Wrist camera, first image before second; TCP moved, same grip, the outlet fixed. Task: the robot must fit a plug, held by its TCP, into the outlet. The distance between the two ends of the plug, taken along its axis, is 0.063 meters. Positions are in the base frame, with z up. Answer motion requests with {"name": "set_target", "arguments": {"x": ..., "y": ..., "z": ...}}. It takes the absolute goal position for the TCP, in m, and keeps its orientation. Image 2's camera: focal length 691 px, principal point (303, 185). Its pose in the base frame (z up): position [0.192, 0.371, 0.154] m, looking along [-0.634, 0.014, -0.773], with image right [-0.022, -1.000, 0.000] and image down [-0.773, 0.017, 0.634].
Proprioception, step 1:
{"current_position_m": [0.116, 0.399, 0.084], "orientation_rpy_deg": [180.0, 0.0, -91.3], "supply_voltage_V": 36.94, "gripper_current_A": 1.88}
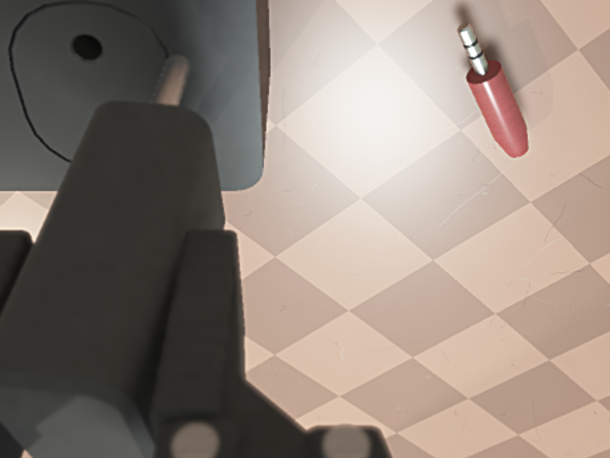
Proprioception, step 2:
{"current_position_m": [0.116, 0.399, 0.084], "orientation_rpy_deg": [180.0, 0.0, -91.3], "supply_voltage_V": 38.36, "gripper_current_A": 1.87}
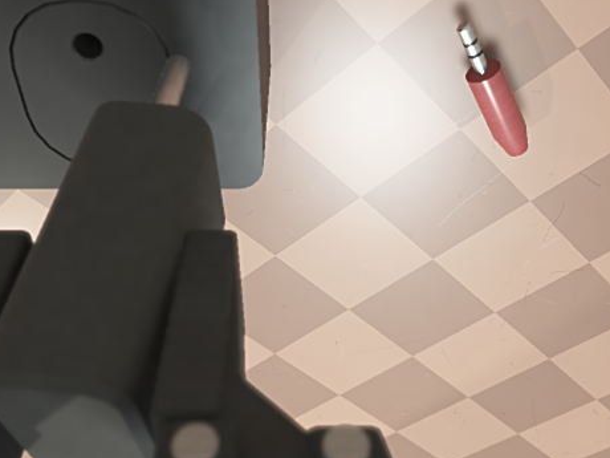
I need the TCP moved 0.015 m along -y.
{"name": "set_target", "arguments": {"x": 0.116, "y": 0.384, "z": 0.084}}
